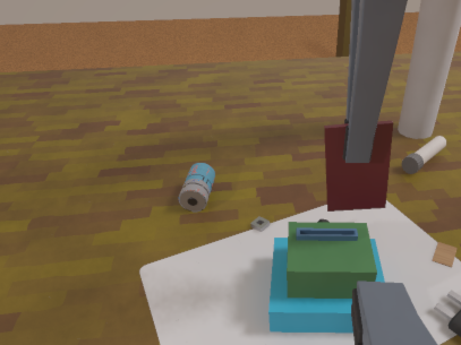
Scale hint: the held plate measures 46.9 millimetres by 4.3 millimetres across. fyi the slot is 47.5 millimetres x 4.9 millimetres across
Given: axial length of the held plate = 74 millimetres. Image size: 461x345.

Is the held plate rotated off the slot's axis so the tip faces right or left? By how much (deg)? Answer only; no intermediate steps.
right, 5°
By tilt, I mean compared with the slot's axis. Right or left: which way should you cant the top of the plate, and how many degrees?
Right, 5 degrees
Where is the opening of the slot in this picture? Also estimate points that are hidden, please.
[327, 231]
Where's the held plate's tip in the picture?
[356, 208]
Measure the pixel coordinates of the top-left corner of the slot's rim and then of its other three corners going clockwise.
[299, 229], [354, 230], [354, 234], [299, 233]
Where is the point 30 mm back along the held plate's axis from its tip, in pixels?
[356, 177]
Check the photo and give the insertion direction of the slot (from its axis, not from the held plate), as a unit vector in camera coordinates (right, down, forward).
[-0.01, 0.76, 0.65]
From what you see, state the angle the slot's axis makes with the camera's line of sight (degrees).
49°
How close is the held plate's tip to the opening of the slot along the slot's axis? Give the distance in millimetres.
26.6 mm
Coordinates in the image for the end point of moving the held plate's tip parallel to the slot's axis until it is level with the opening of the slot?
[352, 232]
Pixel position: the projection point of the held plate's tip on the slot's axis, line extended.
[328, 207]
